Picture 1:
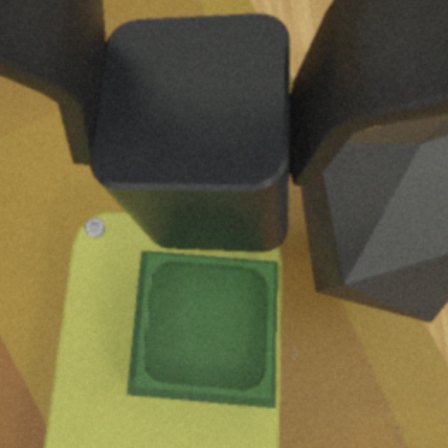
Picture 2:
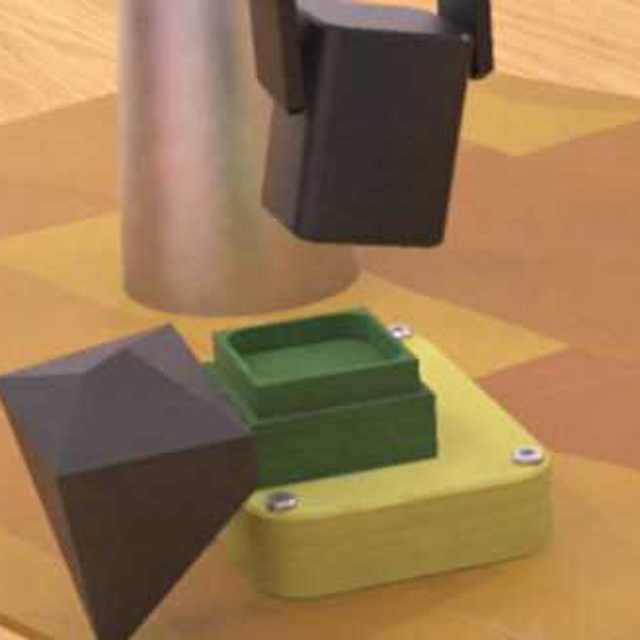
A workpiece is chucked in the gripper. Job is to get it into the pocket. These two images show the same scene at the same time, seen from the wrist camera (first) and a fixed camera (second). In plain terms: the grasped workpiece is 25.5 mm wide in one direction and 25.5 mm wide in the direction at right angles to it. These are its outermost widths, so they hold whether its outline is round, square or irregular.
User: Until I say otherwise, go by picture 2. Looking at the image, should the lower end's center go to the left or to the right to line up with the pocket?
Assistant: left

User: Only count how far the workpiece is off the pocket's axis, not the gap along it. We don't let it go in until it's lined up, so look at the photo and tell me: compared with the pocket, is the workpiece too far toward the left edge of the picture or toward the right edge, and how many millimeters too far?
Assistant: Toward the right edge, 7 mm

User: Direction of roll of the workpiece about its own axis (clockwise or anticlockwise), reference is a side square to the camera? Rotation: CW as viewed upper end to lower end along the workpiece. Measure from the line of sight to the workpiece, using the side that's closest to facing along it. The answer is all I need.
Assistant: anticlockwise

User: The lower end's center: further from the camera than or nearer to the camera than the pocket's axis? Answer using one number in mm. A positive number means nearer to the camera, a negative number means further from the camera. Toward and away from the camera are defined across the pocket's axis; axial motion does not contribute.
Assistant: 21

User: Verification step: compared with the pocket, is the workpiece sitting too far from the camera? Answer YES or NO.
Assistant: NO

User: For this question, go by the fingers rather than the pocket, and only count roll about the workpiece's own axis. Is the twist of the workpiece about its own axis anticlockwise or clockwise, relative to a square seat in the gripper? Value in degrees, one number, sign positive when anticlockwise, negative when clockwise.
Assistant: 0

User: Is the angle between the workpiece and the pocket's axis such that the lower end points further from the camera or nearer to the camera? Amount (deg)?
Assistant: 4° nearer

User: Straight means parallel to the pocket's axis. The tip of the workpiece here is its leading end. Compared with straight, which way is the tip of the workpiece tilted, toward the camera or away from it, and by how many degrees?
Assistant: Toward the camera, 4°

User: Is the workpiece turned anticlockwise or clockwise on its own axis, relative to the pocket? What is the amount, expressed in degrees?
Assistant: 0°
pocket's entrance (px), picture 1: (206, 323)
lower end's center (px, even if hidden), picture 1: (218, 184)
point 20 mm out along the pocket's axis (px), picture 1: (213, 312)
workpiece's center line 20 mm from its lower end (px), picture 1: (203, 139)
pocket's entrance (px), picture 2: (313, 344)
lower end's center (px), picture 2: (350, 225)
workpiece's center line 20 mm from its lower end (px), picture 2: (367, 102)
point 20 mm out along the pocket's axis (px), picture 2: (306, 235)
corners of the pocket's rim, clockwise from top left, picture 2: (219, 332), (360, 309), (410, 357), (261, 382)
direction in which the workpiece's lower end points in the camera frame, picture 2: [-0.13, 0.93, 0.34]
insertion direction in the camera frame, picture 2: [0.06, 0.91, 0.40]
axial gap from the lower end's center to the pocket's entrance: 28 mm
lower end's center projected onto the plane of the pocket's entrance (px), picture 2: (359, 387)
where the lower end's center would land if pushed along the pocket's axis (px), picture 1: (208, 224)

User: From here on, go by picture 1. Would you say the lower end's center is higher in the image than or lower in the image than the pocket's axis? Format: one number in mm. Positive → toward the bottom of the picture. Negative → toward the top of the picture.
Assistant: -22

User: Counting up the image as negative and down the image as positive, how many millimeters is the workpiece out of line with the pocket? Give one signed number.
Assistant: -22 mm
